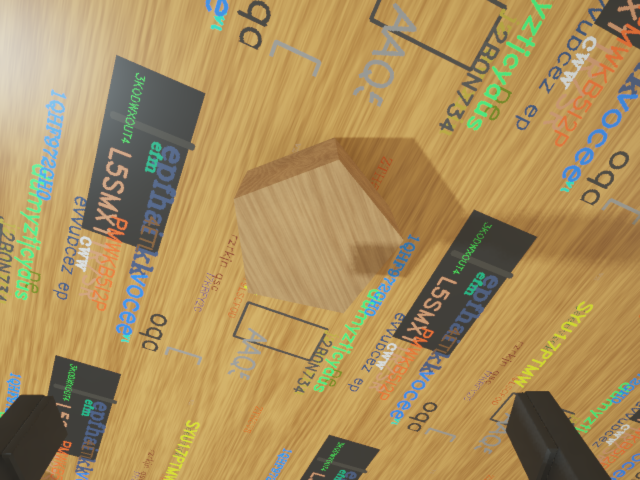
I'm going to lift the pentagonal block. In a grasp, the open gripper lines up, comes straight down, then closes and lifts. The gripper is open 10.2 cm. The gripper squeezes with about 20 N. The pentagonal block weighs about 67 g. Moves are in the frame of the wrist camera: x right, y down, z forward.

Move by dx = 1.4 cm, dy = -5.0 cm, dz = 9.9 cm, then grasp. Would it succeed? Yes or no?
Yes

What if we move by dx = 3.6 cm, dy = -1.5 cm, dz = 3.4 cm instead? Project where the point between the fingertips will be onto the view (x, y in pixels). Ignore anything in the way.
(412, 318)

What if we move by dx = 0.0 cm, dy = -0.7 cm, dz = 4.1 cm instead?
(296, 338)
